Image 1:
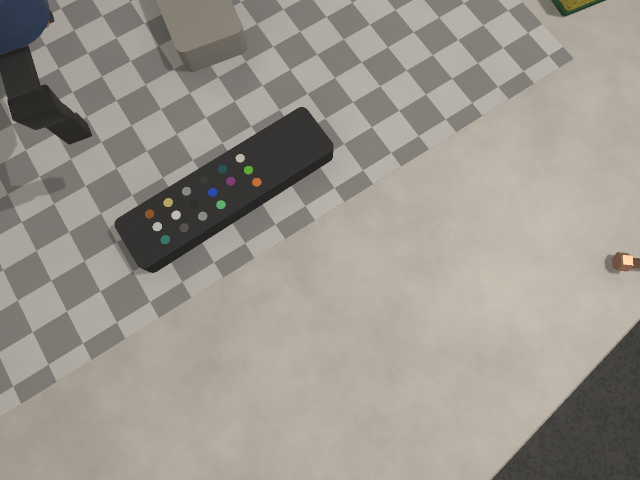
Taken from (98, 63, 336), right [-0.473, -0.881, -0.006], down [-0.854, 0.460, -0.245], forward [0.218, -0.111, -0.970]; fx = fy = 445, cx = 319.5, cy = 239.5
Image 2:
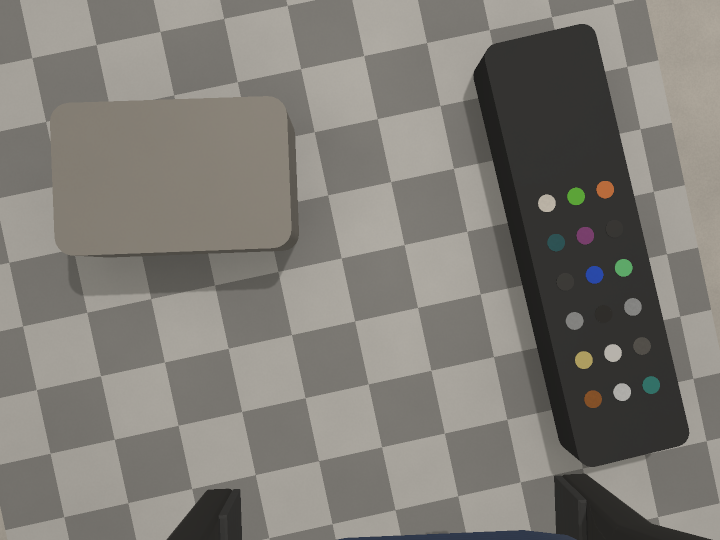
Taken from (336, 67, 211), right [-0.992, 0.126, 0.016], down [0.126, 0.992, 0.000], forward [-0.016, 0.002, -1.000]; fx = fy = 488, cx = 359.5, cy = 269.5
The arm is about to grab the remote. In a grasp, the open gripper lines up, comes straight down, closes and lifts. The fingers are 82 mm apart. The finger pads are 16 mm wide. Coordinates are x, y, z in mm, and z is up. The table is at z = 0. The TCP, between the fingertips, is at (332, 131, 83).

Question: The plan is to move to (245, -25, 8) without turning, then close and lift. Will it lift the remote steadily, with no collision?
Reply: No.

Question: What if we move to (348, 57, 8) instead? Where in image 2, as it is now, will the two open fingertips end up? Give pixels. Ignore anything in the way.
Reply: (221, 253) and (418, 246)

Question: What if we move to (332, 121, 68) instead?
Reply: (249, 455) and (528, 443)

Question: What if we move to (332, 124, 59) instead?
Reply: (256, 454) and (519, 444)

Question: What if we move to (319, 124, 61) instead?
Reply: (296, 452) and (561, 441)
